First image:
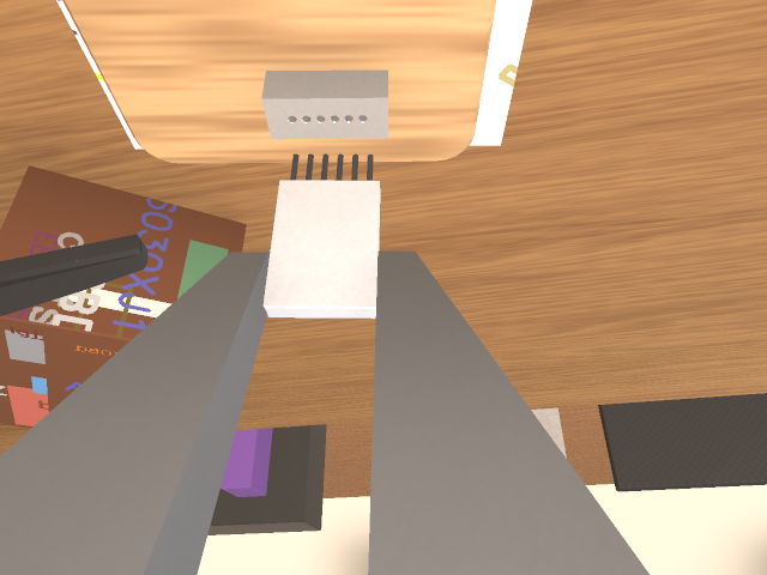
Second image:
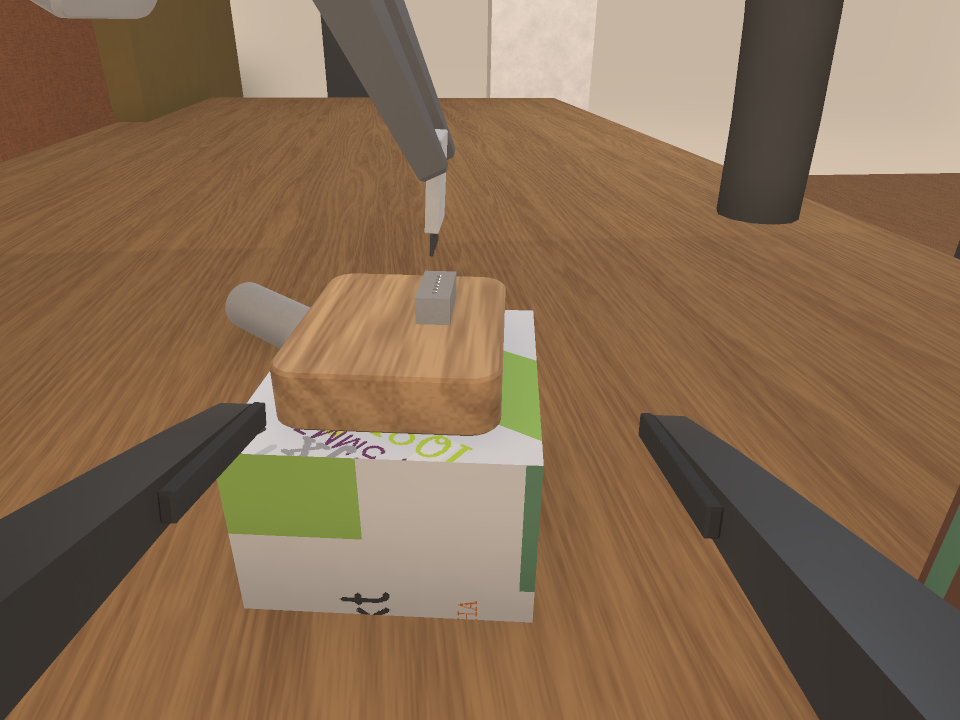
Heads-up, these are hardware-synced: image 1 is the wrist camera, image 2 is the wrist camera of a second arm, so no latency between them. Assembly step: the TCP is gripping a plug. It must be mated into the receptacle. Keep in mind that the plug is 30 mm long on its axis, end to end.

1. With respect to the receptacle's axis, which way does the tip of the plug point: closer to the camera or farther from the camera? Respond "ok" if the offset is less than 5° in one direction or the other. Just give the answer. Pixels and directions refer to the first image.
ok
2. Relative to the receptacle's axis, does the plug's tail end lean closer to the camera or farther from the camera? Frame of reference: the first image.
farther
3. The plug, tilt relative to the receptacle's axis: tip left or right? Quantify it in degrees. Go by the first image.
right, 1°
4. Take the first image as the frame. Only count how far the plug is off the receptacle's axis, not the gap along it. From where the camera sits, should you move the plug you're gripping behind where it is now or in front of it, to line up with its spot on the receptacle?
Behind
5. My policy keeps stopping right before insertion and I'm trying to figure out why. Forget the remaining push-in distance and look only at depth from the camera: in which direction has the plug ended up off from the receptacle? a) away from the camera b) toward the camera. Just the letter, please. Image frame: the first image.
b
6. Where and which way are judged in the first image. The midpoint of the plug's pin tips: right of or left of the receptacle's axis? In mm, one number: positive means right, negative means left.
1.4
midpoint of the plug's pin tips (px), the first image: (333, 156)
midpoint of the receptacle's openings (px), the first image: (327, 119)
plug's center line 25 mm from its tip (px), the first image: (323, 283)
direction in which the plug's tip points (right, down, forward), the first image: [0.01, -0.88, 0.48]
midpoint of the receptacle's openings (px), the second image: (436, 284)
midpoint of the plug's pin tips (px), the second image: (434, 248)
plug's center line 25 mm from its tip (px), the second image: (437, 154)
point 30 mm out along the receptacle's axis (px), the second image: (434, 174)
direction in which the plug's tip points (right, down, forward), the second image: [-0.06, 0.88, 0.47]
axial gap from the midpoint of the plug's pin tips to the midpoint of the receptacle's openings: 9.8 mm
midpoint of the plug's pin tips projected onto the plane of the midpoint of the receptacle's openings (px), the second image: (434, 282)
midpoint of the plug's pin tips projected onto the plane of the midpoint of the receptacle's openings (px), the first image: (335, 116)
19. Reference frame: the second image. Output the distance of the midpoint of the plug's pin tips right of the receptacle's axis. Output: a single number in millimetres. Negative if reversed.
-0.5
